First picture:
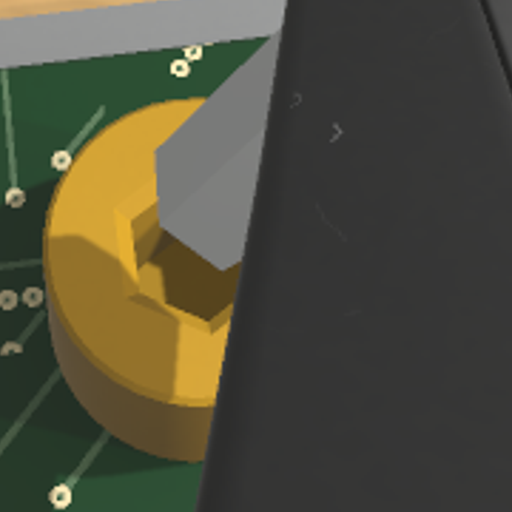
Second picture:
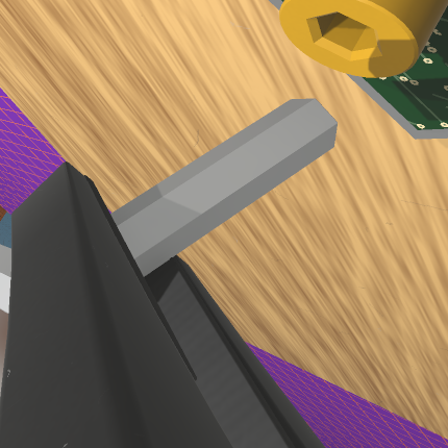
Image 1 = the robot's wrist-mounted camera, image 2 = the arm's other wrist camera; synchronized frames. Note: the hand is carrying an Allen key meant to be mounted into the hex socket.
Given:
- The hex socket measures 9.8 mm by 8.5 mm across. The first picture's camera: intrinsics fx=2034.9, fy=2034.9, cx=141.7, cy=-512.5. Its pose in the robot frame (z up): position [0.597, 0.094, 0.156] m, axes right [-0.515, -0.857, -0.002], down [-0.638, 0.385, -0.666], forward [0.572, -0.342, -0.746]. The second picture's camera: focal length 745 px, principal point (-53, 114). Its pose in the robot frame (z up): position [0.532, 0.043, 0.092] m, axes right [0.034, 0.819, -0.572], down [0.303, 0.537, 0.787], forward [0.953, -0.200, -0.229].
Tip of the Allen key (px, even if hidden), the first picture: (211, 199)
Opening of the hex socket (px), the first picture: (197, 242)
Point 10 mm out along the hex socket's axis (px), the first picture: (200, 180)
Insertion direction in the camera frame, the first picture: [0.00, 0.67, 0.75]
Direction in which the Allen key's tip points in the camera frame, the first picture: [-0.42, 0.63, 0.65]
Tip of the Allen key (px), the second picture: (314, 121)
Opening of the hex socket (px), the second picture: (343, 37)
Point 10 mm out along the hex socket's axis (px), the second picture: (314, 87)
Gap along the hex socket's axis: 17 mm
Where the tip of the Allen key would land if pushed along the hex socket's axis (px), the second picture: (365, 33)
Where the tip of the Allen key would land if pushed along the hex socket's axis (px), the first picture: (205, 303)

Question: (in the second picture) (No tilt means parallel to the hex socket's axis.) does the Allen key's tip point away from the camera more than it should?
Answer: yes

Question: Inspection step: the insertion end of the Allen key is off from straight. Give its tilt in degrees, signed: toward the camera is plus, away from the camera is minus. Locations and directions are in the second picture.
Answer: -16°

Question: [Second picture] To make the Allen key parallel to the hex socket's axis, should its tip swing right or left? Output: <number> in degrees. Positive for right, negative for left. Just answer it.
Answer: -20

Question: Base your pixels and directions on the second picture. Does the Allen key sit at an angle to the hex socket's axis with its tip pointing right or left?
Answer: Right

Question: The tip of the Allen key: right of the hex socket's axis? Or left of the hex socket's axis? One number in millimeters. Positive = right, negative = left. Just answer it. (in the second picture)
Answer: 2

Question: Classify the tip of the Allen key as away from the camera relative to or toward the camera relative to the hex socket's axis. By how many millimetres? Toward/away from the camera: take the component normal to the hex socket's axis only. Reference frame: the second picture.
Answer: Toward, 3 mm

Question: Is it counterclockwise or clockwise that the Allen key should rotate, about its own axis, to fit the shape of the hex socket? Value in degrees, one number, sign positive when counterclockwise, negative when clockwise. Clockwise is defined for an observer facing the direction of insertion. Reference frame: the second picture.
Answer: 4

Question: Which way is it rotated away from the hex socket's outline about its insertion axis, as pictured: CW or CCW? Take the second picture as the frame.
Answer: CW

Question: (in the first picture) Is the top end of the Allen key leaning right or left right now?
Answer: Right

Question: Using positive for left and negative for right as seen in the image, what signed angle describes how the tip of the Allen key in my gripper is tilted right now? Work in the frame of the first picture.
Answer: 25°

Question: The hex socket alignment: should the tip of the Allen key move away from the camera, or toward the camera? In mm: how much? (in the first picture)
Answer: Away, 4 mm

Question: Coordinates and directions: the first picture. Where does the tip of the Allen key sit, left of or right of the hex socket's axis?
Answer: Right

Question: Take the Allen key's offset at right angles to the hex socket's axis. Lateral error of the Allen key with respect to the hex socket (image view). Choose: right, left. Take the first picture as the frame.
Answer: Right
